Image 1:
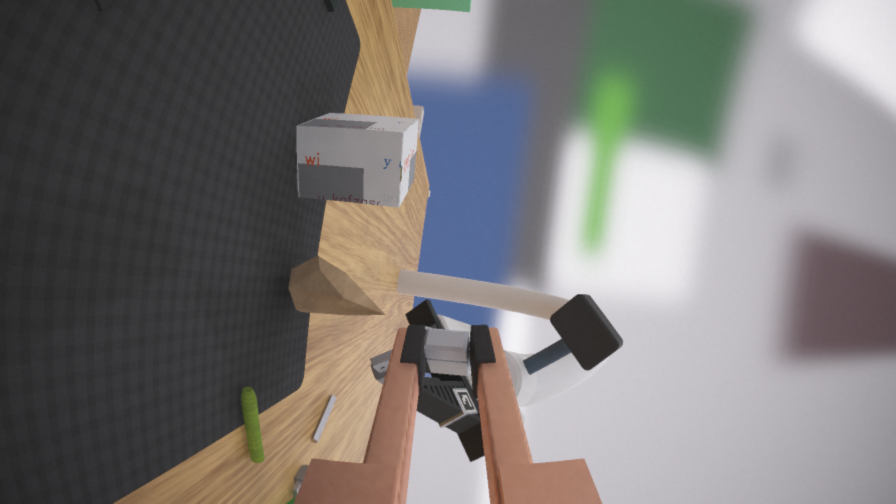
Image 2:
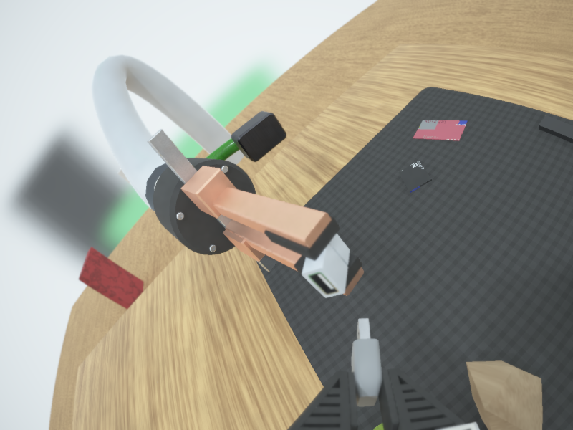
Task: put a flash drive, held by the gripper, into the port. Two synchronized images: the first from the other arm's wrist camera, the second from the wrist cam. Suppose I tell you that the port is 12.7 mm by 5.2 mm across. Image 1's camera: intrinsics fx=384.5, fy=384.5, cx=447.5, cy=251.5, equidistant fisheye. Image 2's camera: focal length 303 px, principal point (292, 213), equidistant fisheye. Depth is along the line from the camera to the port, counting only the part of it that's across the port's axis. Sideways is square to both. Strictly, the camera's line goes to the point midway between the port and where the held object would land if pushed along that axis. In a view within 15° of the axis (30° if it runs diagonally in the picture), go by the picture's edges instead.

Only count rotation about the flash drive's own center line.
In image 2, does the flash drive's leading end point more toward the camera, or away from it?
away
